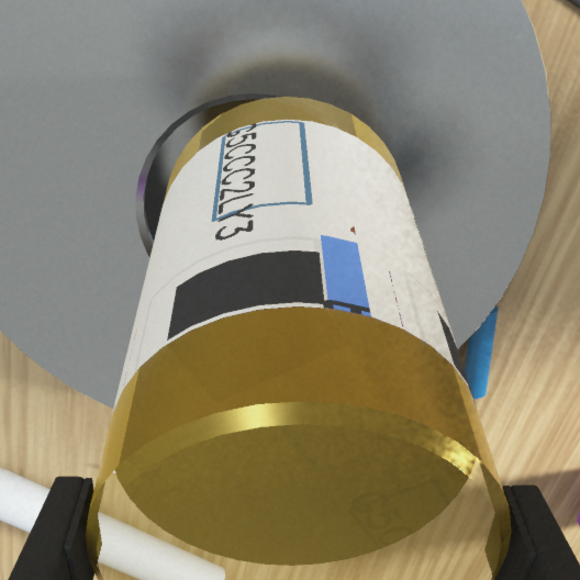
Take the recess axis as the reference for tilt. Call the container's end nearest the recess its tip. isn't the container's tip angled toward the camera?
yes
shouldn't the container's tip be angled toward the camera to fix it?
no
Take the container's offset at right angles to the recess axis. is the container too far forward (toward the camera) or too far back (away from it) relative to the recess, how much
too far forward, 7.6 mm
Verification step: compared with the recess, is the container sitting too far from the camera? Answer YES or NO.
NO
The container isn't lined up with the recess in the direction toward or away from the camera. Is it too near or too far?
Too near
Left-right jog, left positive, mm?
8.4 mm
